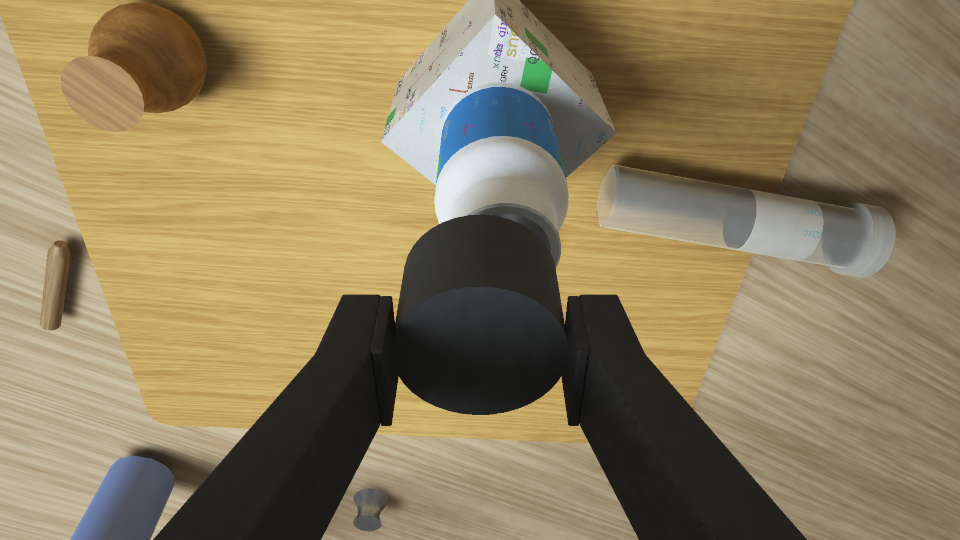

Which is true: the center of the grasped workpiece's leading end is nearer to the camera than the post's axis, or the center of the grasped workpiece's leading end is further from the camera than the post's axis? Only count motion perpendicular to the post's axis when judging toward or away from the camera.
Nearer
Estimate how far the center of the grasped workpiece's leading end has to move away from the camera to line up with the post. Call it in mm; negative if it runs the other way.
+4
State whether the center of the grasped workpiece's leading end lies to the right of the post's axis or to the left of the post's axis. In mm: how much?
6 mm left
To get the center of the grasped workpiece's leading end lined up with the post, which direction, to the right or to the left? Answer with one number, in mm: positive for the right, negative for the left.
+6
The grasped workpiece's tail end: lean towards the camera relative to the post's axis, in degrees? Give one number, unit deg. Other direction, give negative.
0
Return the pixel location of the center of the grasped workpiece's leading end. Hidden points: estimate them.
(479,278)
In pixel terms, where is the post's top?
(504,253)
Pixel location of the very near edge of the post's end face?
(503,206)
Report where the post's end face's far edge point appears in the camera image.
(504,296)
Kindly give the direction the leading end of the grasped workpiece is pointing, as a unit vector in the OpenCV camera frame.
[0.00, -0.60, 0.80]
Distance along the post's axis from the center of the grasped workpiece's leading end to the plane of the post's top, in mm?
15 mm
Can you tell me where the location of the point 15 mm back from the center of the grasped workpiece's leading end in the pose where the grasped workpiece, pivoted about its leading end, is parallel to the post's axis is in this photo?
(479,322)
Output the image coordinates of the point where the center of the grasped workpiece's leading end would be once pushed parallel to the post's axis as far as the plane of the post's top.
(479,241)
